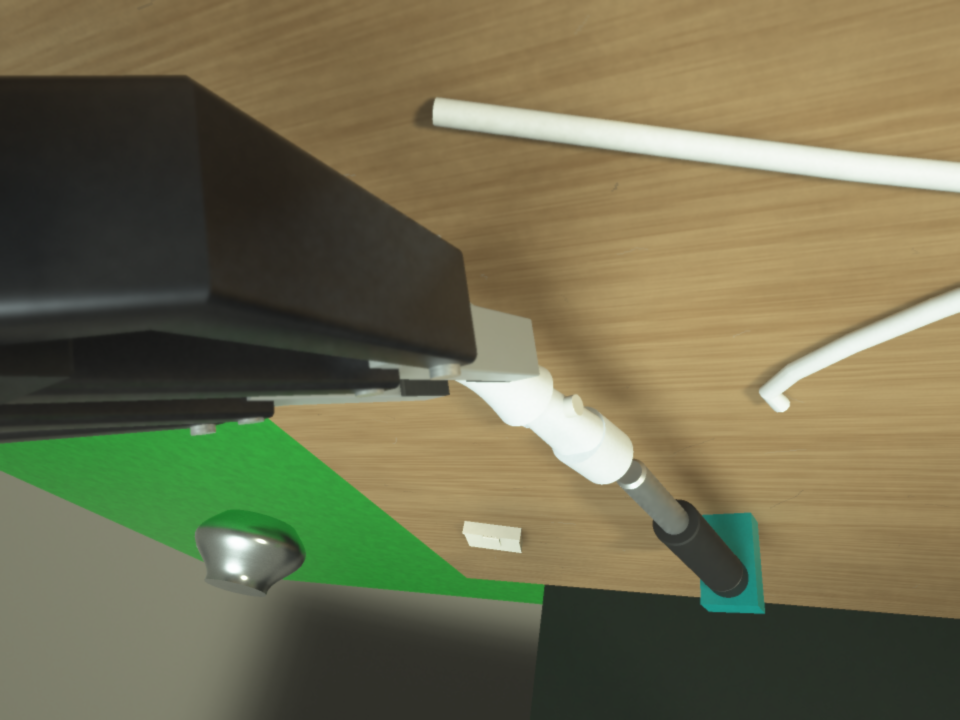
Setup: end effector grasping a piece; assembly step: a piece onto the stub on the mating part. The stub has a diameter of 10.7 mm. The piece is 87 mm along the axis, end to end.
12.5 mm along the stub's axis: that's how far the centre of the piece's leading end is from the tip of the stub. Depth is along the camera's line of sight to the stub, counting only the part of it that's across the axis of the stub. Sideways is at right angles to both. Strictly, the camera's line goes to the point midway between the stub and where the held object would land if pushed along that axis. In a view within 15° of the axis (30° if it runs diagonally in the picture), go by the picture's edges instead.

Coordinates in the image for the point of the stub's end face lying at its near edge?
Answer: [637, 480]

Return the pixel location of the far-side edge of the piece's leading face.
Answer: [590, 439]

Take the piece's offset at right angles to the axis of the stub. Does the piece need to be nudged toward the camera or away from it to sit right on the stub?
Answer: Toward it

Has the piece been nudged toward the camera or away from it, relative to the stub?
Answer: Away from it

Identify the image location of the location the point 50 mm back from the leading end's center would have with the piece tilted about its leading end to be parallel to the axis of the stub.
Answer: [527, 373]

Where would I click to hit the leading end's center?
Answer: [606, 456]

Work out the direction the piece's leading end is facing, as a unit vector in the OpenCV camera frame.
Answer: [0.62, 0.47, 0.63]

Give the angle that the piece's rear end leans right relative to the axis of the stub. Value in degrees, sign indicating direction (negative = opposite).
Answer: -6

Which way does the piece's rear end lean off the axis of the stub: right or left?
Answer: Left

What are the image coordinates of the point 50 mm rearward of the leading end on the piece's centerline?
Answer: [512, 385]

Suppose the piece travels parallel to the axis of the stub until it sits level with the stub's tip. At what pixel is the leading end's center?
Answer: [622, 473]

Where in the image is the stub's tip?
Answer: [629, 472]
